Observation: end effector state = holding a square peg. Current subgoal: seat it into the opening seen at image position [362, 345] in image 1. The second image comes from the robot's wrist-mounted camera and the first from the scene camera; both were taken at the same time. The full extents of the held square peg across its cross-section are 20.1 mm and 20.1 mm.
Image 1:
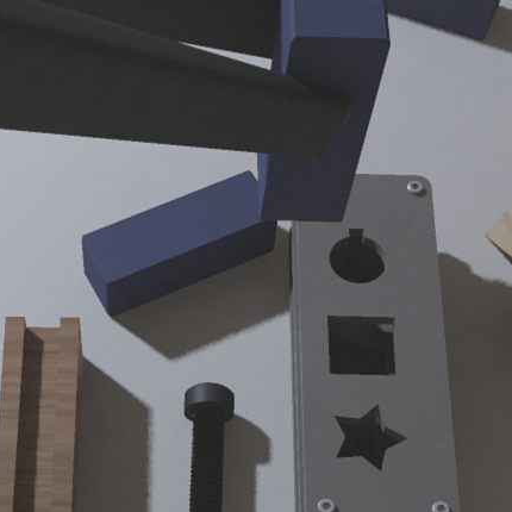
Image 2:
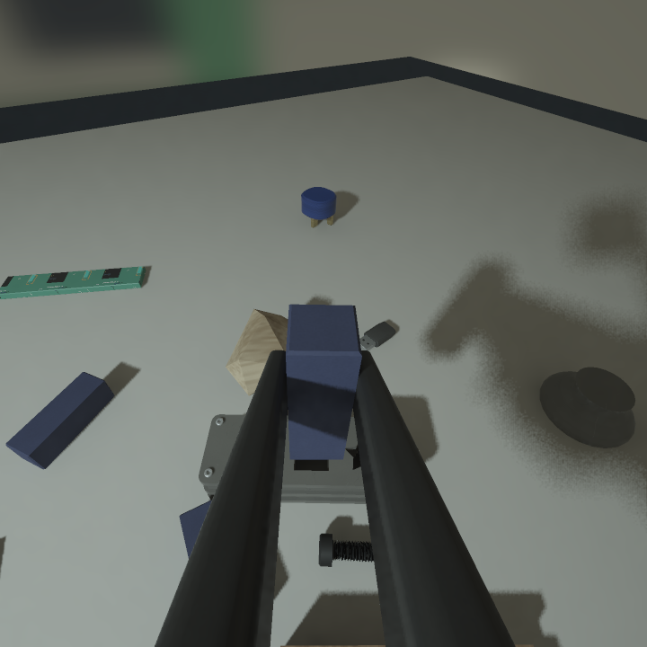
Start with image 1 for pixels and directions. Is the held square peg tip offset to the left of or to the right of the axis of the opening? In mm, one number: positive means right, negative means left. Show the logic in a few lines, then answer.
Lower end at (298, 189), opening at (362, 345)
Gap along the axis ≈ 74.8 mm
Pushed straight in, it lands at (273, 348)
Its miss has a component of 86.8 px left
Scale that way ≈ 3.39 px/mm
Offset = 86.8 / 3.39 = 25.6 mm
So: -25.6
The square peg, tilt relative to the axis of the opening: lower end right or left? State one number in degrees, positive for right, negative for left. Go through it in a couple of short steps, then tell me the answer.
Lower end at (298, 189)
50 mm back along its center line: (329, 43)
If it were straight, that would be at (322, 40)
The difference has a component of 8.0 px right
At about 4.74 px/mm, that's 8.0 / 4.74 = 1.7 mm
Its top leans asin(1.7 / 50) = 2° that way, so its lower end points left
So: -2
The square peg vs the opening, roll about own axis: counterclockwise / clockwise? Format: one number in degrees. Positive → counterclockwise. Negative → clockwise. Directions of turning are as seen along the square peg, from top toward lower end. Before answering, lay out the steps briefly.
Across its lower end, its midline runs from (261, 188) to (335, 190)
Matched to the opening, that would run from (261, 188) to (335, 191)
So it's rolled about 1° counterclockwise
So: 1
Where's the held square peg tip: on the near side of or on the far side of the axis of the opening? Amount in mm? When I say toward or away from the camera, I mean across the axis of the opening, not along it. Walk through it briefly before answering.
Image 1: lower end at (298, 189), opening at (362, 345)
Image 2: lower end at (316, 436), opening at (311, 453)
Let g be the gap along the axis, d the offset away from image 1's camera, and s the offset to the right in image 1
s ≈ -25.6 mm
In image 1 it looks 32.7 mm out along the axis: 0.54 g + 0.84 d + 0.05 s = 32.7
In image 2 it looks 1.7 mm across the axis (right is positive): -0.98 d + 0.22 s = 1.7
Solving: g = 74.6 mm, d = -7.5 mm
So: 7.5 mm to the near side
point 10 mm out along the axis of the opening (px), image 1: (367, 327)
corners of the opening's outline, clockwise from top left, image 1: (327, 315), (394, 317), (398, 375), (329, 374)
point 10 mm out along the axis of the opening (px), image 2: (311, 445)
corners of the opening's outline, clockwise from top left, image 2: (295, 437), (328, 437), (328, 470), (293, 470)
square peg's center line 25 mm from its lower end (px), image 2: (318, 400)
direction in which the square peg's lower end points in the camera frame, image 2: [-0.04, 0.72, 0.69]
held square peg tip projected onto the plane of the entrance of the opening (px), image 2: (314, 501)
